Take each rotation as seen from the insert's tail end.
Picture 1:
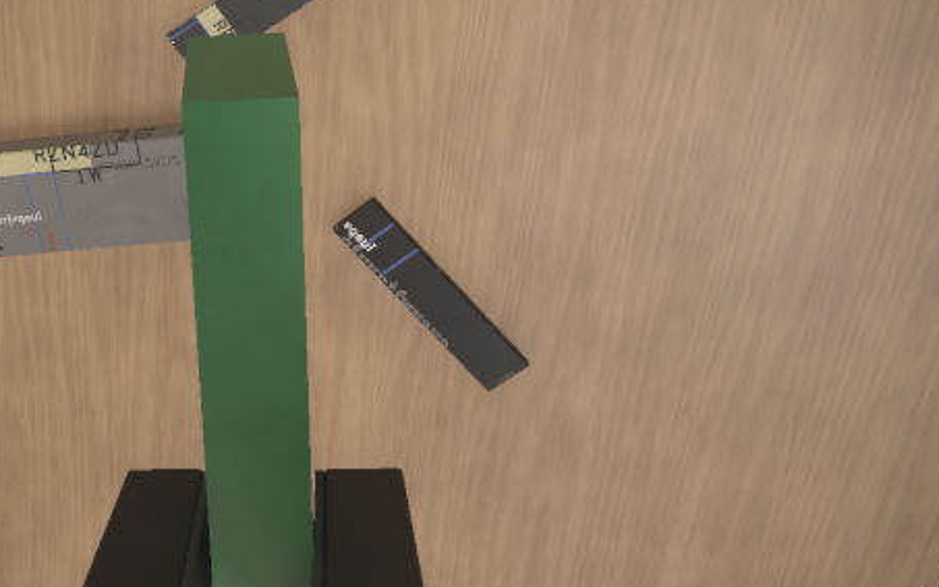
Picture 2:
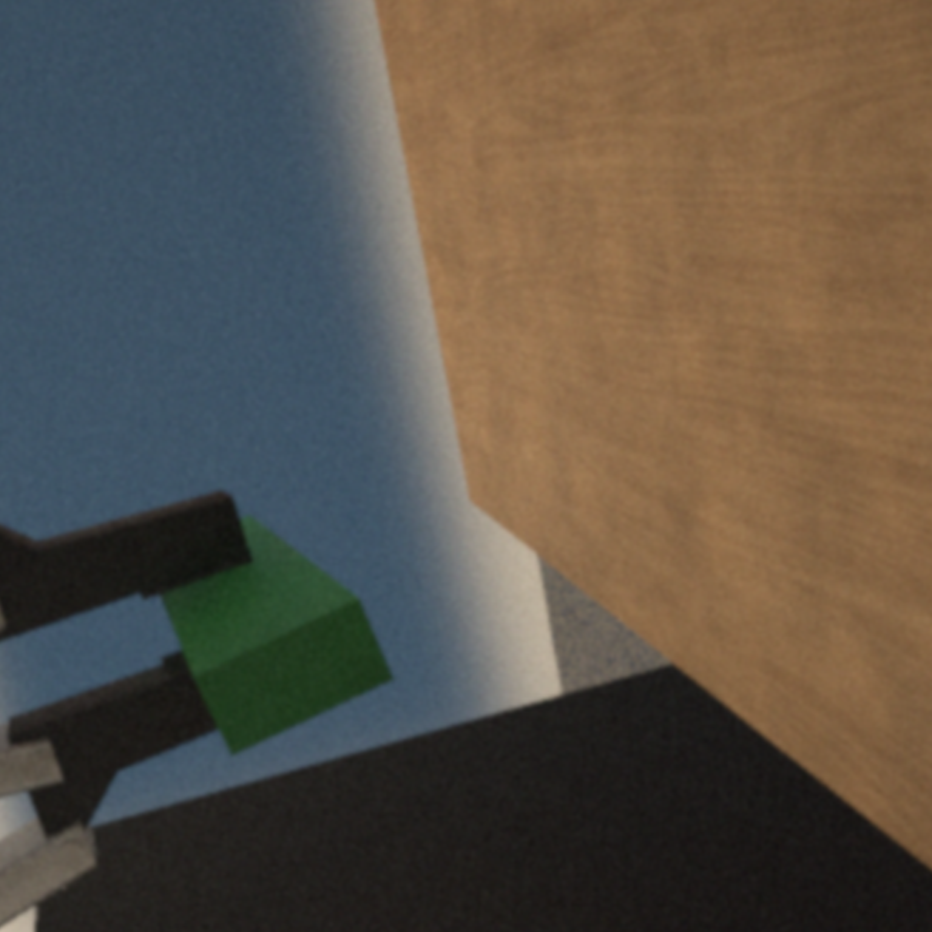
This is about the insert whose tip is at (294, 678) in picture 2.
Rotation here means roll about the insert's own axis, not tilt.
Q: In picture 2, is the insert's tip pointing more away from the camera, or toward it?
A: toward
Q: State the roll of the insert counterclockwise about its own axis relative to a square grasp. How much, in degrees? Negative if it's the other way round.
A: -7
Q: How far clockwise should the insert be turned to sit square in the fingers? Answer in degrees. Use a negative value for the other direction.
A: -7
